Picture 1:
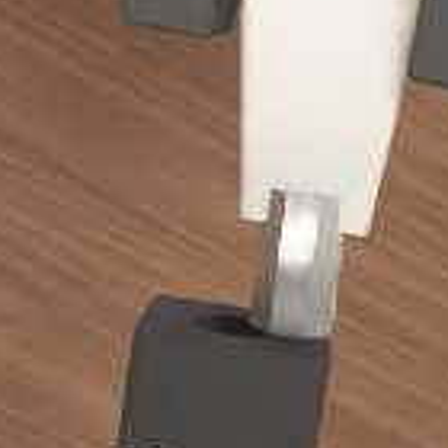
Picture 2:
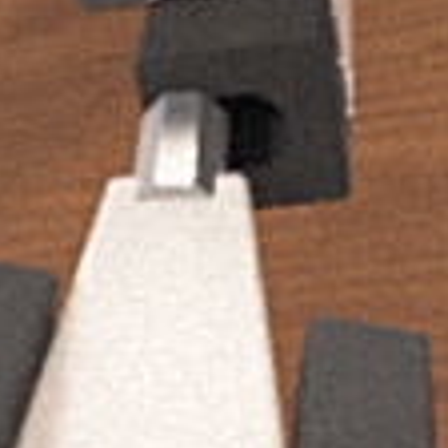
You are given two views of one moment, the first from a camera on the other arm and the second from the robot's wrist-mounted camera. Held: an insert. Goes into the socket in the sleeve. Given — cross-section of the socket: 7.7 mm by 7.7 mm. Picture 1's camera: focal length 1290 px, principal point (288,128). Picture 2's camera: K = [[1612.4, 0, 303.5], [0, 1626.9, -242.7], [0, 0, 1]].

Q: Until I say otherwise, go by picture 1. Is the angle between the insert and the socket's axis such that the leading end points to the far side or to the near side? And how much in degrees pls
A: 0 degrees

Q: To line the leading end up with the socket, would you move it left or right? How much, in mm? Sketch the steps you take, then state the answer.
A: Leading end at (291,328), socket at (237,326)
Gap along the axis ≈ 0.9 mm
Pushed straight in, it lands at (289,338)
Its miss has a component of 53.3 px right
Scale that way ≈ 11.16 px/mm
Offset = 53.3 / 11.16 = 4.8 mm
So: 4.8 mm left

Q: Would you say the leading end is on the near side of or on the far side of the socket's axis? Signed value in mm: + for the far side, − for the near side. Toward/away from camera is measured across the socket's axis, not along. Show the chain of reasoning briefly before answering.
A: Picture 1: leading end at (291,328), socket at (237,326)
Picture 2: leading end at (185,126), socket at (244,130)
Let g be the gap along the axis, d the offset away from picture 1's camera, and s the offset to the right in picture 1
s ≈ 4.8 mm
In picture 1 it looks 0.5 mm out along the axis: 0.98 g + 0.22 d = 0.5
In picture 2 it looks 0.1 mm out along the axis: 0.59 g + 0.79 d + 0.19 s = 0.1
Solving: g = 0.9 mm, d = -1.7 mm
So: -1.7

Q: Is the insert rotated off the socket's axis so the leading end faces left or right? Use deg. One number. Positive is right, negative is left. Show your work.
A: Leading end at (291,328)
20 mm back along its center line: (319,105)
If it were straight, that would be at (326,106)
The difference has a component of 6.8 px left
At about 11.38 px/mm, that's 6.8 / 11.38 = 0.6 mm
Its rear end leans asin(0.6 / 20) = 2° that way, so its leading end points right
So: +2
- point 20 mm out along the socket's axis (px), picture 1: (271,107)
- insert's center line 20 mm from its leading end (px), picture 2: (169,287)
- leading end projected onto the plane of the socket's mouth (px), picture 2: (186,120)
